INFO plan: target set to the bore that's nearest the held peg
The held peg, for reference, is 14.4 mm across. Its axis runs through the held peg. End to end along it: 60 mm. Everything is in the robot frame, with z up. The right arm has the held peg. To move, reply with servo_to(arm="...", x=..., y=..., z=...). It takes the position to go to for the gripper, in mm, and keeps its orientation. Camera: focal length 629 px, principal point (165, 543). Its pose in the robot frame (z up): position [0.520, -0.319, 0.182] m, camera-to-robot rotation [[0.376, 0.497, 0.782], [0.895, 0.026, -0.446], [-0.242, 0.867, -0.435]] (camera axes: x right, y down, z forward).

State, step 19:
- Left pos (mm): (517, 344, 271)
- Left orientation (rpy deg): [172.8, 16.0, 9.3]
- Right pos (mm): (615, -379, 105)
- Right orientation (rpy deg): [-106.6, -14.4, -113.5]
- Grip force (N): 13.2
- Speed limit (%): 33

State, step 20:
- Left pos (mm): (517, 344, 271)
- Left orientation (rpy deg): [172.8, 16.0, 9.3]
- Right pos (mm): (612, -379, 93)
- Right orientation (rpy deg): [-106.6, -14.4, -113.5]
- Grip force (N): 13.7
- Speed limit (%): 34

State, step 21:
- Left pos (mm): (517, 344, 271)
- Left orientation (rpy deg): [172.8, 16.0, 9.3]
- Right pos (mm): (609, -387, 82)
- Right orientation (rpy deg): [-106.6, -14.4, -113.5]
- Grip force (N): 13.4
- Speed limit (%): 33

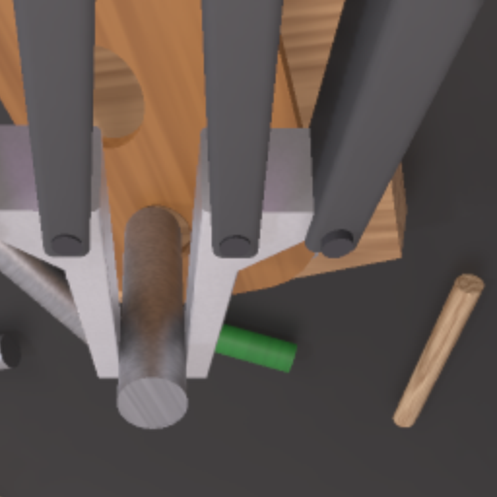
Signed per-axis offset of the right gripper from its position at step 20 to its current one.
(-3, -8, -11)
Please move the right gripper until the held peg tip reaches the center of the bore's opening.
servo_to(arm="right", x=612, y=-387, z=79)
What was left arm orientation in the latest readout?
[172.8, 16.0, 9.3]
